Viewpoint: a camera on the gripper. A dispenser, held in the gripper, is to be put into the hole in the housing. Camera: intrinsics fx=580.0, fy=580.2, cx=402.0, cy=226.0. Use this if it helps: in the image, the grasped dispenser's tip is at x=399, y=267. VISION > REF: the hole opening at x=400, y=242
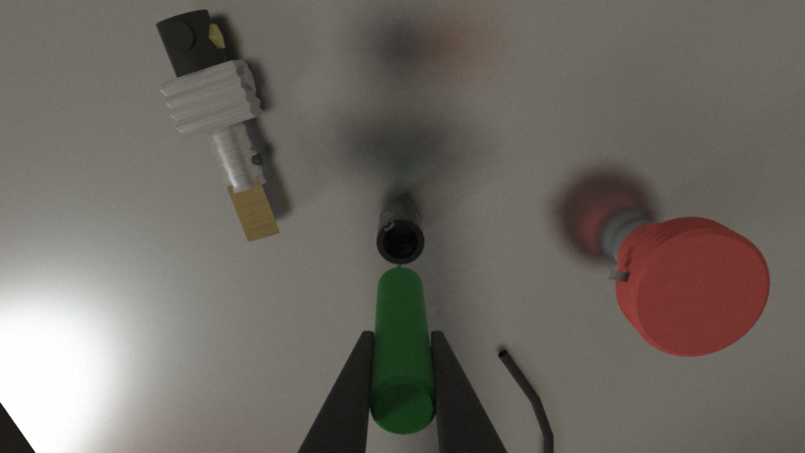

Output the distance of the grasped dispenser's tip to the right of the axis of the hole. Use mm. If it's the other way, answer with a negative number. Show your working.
Tip at x=399, y=267, hole at x=400, y=242
Gap along the axis ≈ 20.5 mm
Pushed straight in, it lands at x=399, y=246
Its miss has a component of 1.1 px to the left
Scale that way ≈ 2.85 px/mm
Offset = 1.1 / 2.85 = 0.4 mm
=> -0.4
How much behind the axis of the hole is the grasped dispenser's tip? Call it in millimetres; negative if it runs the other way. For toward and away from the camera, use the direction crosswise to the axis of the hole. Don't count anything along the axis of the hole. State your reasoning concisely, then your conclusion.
Tip at x=399, y=267, hole at x=400, y=242
Gap along the axis ≈ 20.5 mm
Pushed straight in, it lands at x=399, y=246
Its miss has a component of 3.8 px away from the viewer
Scale that way ≈ 2.7 px/mm
Offset = 3.8 / 2.7 = 1.4 mm
=> 1.4
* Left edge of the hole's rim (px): x=382, y=242
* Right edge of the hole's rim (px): x=418, y=242
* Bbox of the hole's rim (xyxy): [382, 225, 418, 259]
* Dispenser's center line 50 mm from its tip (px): x=401, y=343
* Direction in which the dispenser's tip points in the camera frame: [-0.02, -0.29, 0.96]
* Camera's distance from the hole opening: 20.4 cm
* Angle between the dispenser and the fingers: 1°
